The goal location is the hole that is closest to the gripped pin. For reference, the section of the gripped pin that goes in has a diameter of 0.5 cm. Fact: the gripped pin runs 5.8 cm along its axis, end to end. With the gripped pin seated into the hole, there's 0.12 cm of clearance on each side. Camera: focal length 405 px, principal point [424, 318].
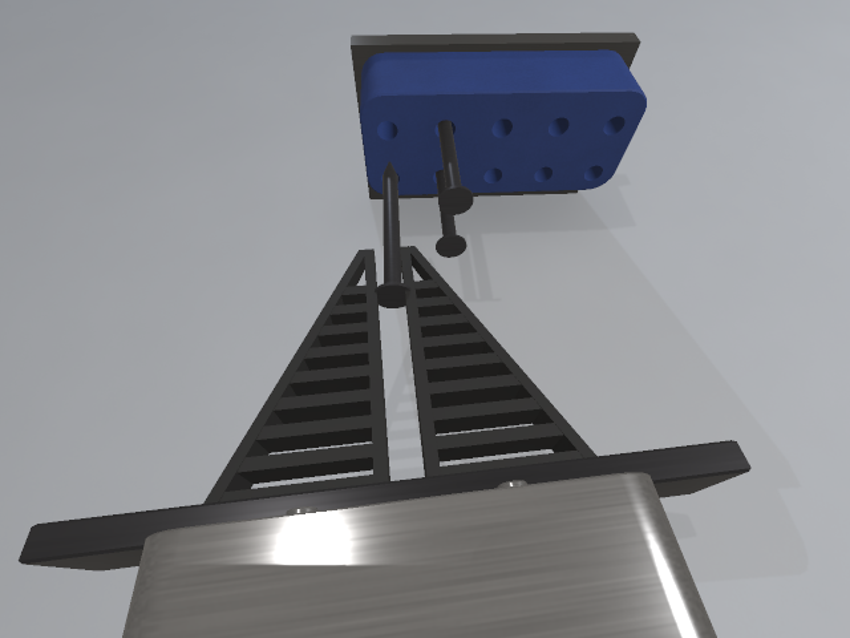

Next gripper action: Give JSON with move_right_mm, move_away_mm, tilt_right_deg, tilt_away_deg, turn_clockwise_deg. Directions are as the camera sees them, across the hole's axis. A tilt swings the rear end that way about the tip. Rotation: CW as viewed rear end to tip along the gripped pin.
{"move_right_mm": -0.5, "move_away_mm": -2.7, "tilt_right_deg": 0, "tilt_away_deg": 0, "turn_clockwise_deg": 0}
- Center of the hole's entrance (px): [387, 130]
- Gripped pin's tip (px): [389, 162]
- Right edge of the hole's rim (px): [397, 131]
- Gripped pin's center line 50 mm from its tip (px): [392, 275]
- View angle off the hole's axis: 33°
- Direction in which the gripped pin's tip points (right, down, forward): [-0.06, -0.84, 0.53]
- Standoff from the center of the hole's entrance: 14.1 mm
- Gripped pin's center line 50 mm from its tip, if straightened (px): [392, 275]
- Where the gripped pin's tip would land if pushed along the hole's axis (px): [389, 137]
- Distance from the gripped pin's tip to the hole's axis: 2.7 mm
